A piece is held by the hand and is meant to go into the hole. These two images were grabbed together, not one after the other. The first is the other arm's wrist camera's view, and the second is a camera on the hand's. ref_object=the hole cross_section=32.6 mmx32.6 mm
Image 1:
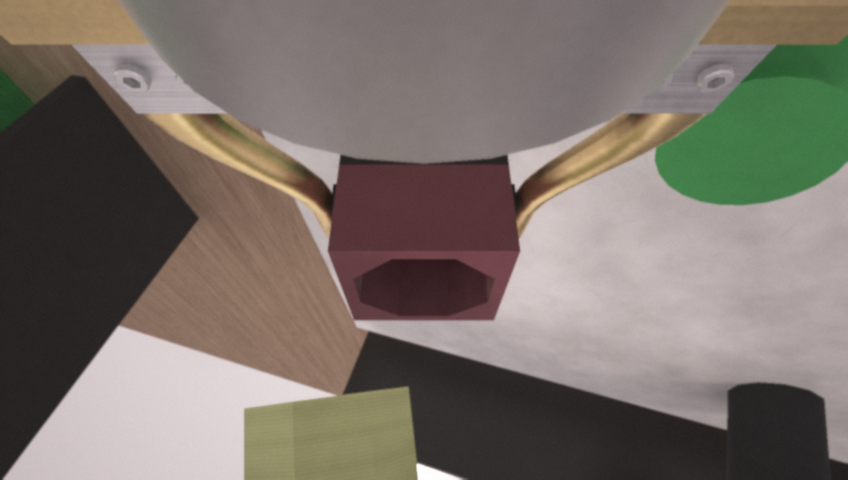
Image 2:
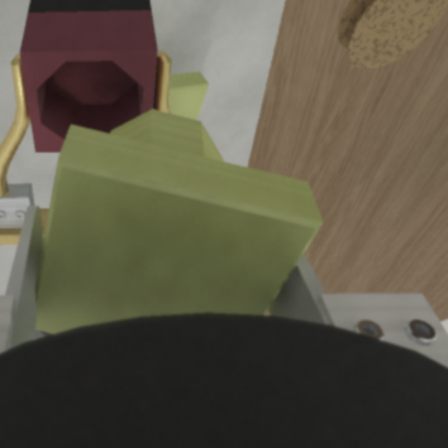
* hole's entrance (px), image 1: [423, 291]
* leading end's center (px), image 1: [329, 397]
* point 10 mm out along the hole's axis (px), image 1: [423, 331]
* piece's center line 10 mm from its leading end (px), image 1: [332, 449]
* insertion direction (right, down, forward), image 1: [0.00, -0.85, 0.52]
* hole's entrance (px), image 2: [90, 106]
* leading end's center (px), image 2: [160, 164]
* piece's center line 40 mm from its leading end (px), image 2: [155, 262]
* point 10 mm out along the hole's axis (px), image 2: [90, 126]
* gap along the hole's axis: 25.0 mm
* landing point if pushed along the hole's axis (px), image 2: [153, 108]
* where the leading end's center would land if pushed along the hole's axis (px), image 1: [341, 288]
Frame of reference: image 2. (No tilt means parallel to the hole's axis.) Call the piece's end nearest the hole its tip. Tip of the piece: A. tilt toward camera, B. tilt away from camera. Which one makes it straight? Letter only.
A
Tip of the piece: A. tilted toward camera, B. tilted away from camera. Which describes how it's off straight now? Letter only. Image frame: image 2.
B
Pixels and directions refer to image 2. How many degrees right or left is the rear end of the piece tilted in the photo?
6° left.
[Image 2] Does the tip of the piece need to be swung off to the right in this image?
No.
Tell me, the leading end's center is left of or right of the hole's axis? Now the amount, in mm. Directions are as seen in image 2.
right, 19.7 mm
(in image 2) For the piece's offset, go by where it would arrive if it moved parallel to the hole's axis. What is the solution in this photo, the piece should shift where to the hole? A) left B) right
A
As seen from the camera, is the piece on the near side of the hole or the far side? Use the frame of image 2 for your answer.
far
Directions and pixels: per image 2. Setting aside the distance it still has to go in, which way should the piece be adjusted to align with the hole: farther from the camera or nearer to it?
Nearer
